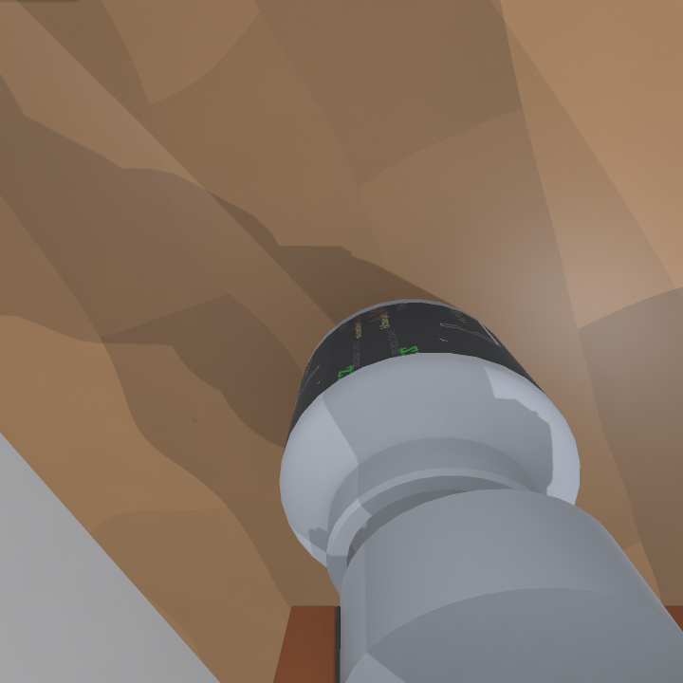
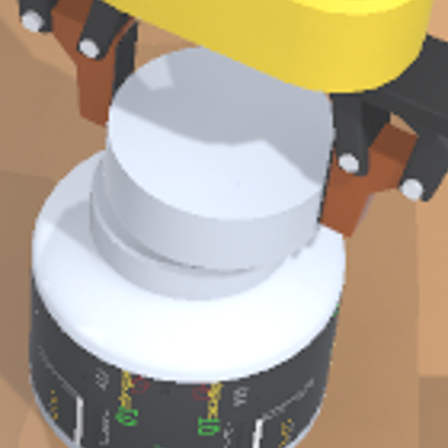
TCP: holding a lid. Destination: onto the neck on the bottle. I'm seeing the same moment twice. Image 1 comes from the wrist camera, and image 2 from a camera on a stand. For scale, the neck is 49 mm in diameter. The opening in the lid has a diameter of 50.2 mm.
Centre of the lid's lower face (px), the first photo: [478, 595]
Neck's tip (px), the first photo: [443, 565]
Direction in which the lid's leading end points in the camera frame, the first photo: [0.00, -0.39, 0.92]
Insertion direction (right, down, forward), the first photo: [0.03, -0.39, 0.92]
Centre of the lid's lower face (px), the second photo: [218, 181]
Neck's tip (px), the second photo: [195, 191]
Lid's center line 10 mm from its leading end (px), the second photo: [222, 152]
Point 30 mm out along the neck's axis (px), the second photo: [203, 102]
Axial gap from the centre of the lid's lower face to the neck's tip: 6.5 mm
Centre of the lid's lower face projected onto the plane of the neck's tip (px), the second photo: [216, 200]
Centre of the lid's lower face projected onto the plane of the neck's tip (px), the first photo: [469, 565]
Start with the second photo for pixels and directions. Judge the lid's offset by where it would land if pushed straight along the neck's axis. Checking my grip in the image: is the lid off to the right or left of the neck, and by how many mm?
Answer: Right, 5.1 mm
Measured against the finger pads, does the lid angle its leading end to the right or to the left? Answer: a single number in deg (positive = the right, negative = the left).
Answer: 0.0
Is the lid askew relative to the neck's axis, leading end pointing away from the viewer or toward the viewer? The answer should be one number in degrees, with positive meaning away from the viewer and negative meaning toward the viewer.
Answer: 0.7
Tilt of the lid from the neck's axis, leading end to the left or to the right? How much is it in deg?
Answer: Left, 1.5°
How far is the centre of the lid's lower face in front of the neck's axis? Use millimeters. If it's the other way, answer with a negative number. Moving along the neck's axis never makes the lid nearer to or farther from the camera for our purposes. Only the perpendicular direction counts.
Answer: 2.1
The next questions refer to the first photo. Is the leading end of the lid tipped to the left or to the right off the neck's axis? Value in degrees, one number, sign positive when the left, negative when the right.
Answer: 1.5
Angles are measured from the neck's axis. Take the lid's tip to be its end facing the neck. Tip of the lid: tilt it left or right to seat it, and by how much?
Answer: Right by 1.5°
